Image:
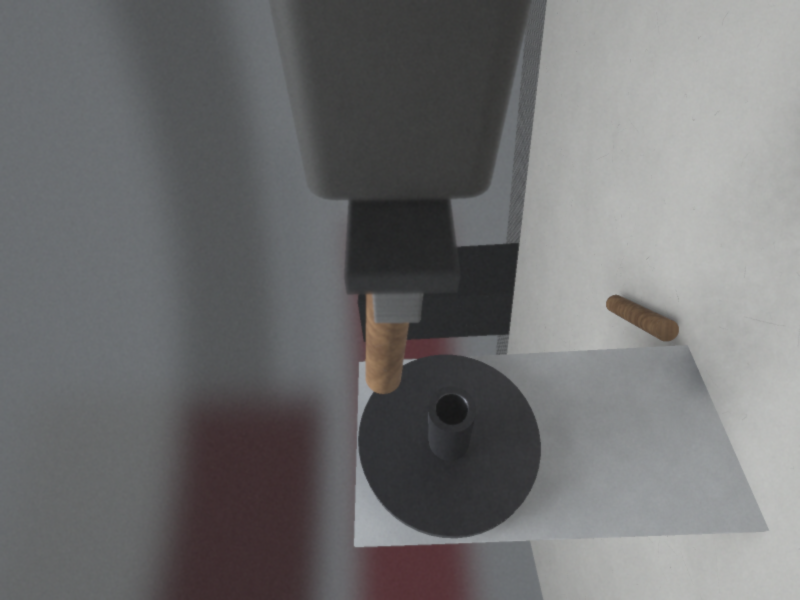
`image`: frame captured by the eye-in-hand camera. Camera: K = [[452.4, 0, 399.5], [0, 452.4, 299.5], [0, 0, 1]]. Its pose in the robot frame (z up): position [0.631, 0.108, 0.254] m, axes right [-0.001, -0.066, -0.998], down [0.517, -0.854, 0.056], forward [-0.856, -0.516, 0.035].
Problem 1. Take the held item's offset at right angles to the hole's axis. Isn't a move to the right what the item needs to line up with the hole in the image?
Yes
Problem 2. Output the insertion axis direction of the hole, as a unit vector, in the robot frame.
[-0.41, -0.91, 0.00]
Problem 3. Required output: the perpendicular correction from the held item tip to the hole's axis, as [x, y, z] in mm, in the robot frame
[2.2, -1.0, -30.9]
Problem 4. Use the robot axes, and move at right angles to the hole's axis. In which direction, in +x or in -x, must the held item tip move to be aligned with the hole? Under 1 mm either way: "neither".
+x
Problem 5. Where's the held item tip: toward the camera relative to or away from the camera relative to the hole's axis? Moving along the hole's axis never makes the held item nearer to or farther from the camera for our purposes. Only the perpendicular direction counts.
away
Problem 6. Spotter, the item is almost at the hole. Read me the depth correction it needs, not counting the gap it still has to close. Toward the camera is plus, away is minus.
+2.6 mm
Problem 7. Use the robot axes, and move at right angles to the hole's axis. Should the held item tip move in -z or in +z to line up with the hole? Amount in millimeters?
-z, 30.9 mm
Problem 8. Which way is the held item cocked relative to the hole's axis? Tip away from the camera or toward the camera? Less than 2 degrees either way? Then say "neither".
toward
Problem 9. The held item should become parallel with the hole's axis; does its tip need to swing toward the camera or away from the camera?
away
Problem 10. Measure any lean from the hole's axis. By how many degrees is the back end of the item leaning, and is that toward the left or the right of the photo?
7°, toward the right.
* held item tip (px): (383, 377)
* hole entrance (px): (451, 408)
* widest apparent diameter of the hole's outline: 32 px
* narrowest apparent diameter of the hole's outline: 30 px
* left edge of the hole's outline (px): (435, 409)
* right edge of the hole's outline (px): (467, 407)
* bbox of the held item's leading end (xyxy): [365, 362, 400, 393]
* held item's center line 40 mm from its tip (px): (387, 325)
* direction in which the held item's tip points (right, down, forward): [-0.07, 0.62, 0.79]
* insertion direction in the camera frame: [0.06, 0.57, 0.82]
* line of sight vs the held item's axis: 28 degrees
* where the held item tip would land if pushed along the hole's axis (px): (389, 407)
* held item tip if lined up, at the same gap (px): (454, 379)
